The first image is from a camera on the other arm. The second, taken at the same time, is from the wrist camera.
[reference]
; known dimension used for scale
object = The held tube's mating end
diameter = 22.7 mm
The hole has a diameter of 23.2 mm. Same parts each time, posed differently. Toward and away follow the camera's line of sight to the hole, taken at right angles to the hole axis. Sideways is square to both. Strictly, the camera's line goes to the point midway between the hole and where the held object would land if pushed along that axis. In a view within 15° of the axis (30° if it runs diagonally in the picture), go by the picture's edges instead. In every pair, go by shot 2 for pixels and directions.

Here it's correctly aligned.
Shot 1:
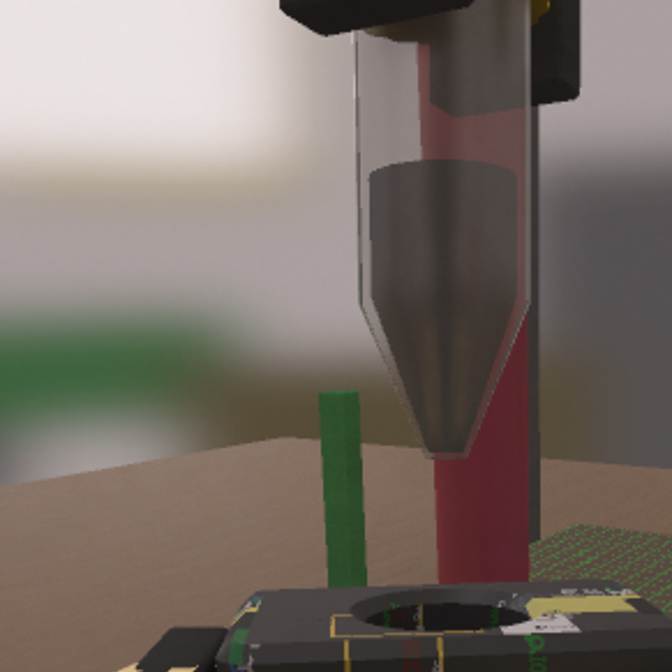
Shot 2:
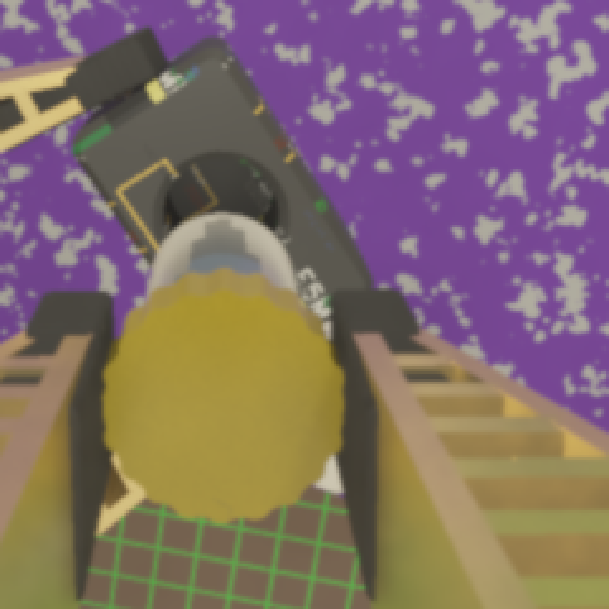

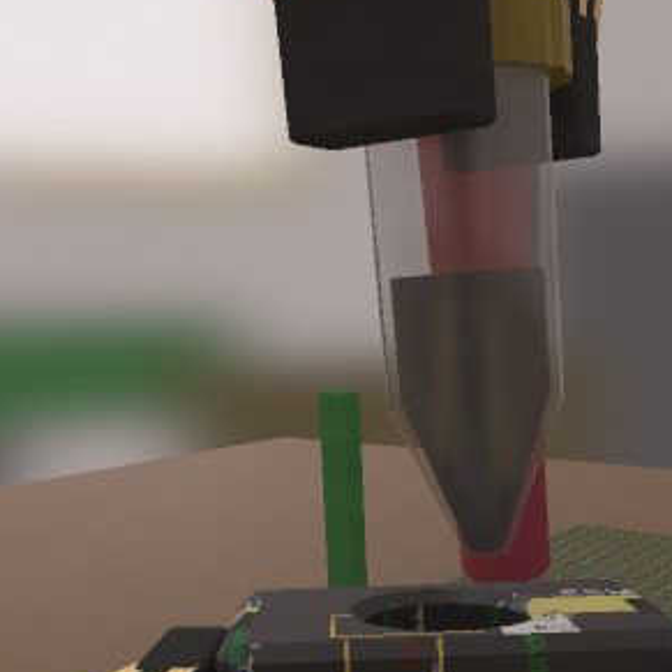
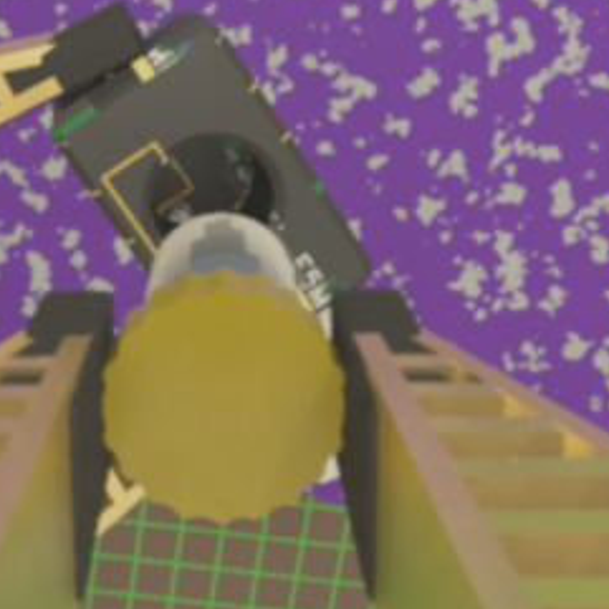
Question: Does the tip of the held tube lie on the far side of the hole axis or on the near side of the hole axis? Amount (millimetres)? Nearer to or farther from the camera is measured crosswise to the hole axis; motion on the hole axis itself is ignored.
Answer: Far side, 5.3 mm
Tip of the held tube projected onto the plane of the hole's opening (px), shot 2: (215, 235)

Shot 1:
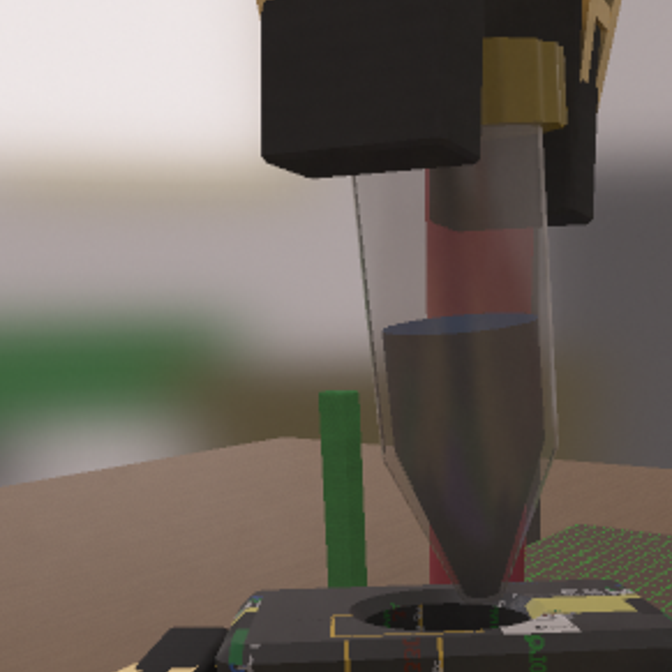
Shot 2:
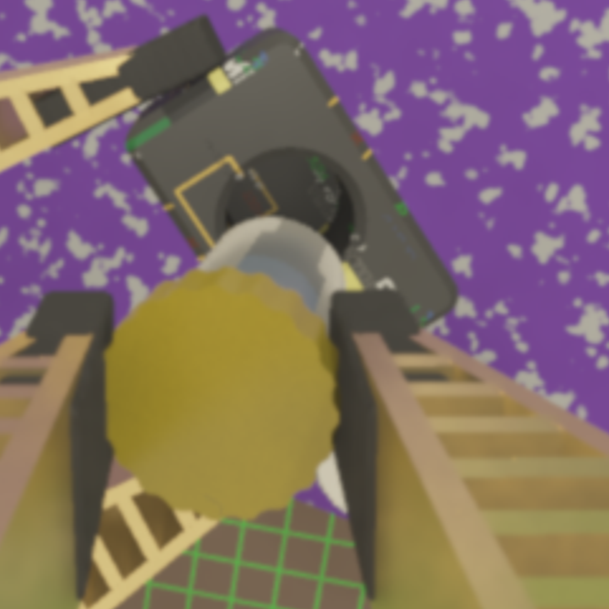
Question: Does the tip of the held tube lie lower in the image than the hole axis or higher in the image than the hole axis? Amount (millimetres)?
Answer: Lower, 5.3 mm
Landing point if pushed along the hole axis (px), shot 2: (290, 251)
